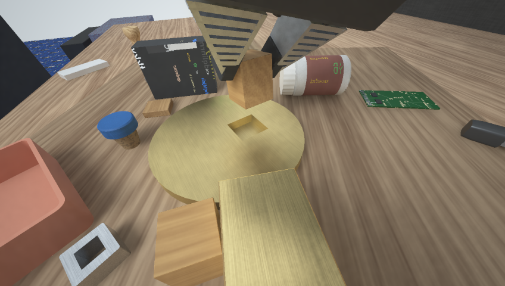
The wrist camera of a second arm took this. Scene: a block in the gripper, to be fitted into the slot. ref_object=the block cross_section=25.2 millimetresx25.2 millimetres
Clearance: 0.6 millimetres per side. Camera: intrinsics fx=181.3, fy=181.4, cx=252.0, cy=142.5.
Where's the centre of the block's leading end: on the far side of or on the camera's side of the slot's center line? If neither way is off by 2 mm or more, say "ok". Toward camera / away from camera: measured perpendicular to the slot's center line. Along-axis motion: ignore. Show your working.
Lower end at (250, 98), slot at (247, 126)
Gap along the axis ≈ 25.4 mm
Pushed straight in, it lands at (252, 123)
Its miss has a component of 2.3 px away from the camera
Scale that way ≈ 0.71 px/mm
Offset = 2.3 / 0.71 = 3.2 mm
=> far side

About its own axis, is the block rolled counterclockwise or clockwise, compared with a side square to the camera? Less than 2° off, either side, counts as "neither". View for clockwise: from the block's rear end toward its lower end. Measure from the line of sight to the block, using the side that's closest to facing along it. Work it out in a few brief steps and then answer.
Across its lower end, its midline runs from (237, 104) to (263, 94)
Square to the camera, that would run from (235, 100) to (266, 97)
So it's rolled about 31° counterclockwise
=> counterclockwise

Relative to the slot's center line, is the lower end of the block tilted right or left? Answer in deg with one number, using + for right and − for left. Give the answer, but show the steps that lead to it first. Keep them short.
Lower end at (250, 98)
30 mm back along its center line: (246, 58)
If it were straight, that would be at (248, 60)
The difference has a component of 2.4 px left
At about 1.45 px/mm, that's 2.4 / 1.45 = 1.7 mm
Its rear end leans asin(1.7 / 30) = 3° that way, so its lower end points right
=> 3

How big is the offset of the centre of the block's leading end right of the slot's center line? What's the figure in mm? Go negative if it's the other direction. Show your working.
Lower end at (250, 98), slot at (247, 126)
Gap along the axis ≈ 25.4 mm
Pushed straight in, it lands at (252, 123)
Its miss has a component of 4.8 px right
Scale that way ≈ 1.12 px/mm
Offset = 4.8 / 1.12 = 4.3 mm
=> 4.3
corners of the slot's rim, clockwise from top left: (227, 124), (251, 114), (268, 128), (242, 141)
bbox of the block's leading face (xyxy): [229, 90, 273, 109]
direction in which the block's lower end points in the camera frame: [0.10, 0.78, 0.62]
